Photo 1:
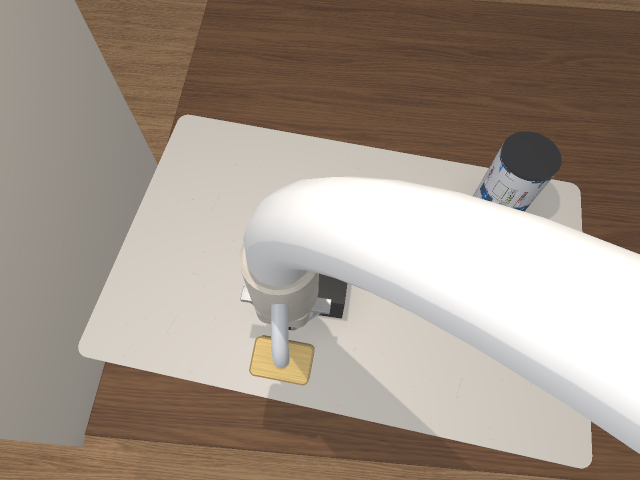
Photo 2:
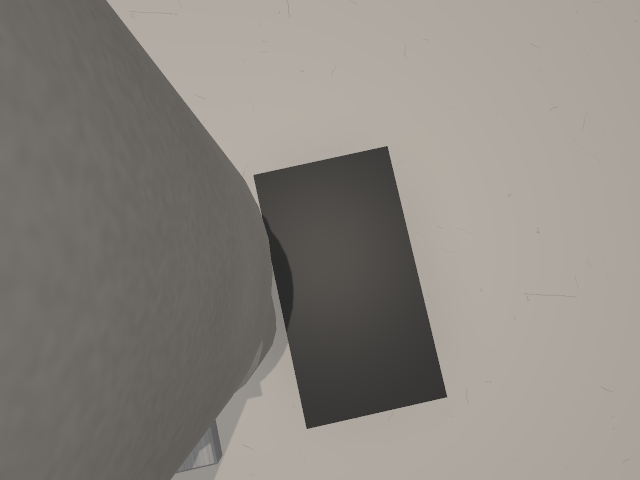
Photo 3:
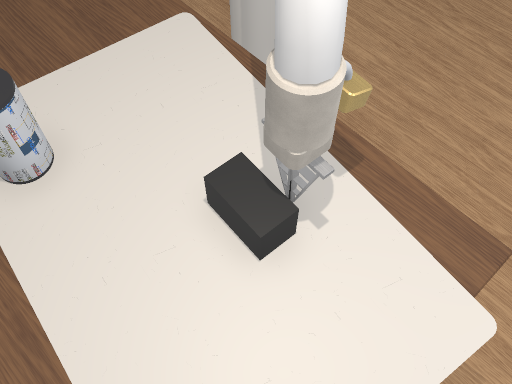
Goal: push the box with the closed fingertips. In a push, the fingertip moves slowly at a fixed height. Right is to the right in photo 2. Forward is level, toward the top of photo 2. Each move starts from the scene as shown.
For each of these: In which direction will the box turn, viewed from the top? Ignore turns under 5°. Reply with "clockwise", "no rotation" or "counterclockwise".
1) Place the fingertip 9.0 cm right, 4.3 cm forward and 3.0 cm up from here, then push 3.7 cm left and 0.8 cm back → counterclockwise
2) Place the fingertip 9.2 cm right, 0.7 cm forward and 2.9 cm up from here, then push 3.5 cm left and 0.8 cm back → no rotation
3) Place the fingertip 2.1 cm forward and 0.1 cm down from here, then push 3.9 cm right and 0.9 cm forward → clockwise
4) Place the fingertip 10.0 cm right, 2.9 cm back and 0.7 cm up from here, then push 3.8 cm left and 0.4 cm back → clockwise
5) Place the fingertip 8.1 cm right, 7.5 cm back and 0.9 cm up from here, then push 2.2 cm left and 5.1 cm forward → no rotation
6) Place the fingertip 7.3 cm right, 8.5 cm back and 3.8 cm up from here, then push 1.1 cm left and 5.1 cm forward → no rotation
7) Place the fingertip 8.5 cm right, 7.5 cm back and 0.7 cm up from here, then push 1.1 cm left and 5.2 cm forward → counterclockwise
